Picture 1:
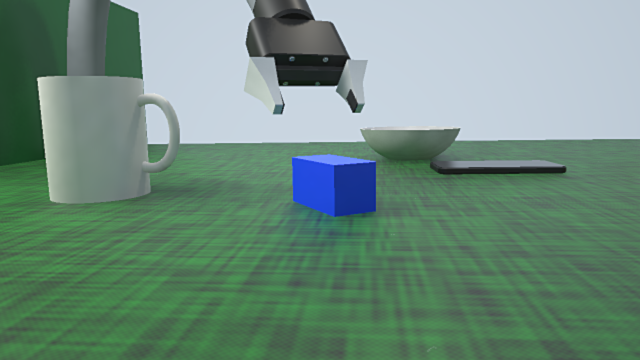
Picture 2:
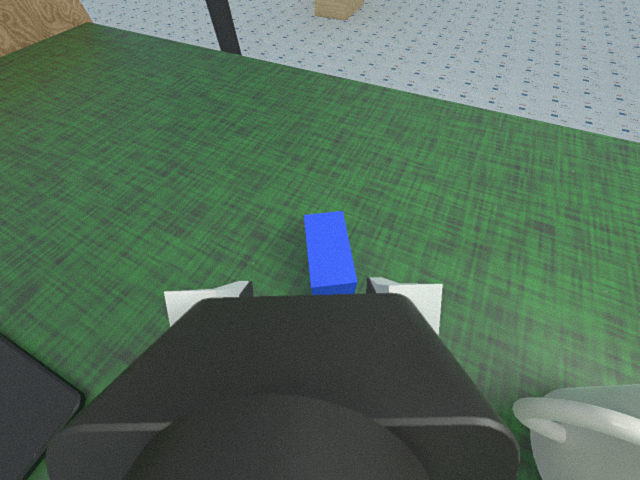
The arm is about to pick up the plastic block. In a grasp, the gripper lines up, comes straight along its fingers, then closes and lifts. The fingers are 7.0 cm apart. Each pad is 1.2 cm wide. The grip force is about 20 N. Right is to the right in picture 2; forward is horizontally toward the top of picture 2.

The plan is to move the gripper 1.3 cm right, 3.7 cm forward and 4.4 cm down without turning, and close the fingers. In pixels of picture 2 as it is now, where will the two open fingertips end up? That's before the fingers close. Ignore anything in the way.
[287, 267] and [370, 264]

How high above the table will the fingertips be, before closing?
3.4 cm

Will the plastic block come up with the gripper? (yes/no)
yes

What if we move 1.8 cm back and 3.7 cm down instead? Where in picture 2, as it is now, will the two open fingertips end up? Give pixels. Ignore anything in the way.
[262, 333] and [362, 330]

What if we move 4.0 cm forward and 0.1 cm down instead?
[261, 236] and [360, 232]
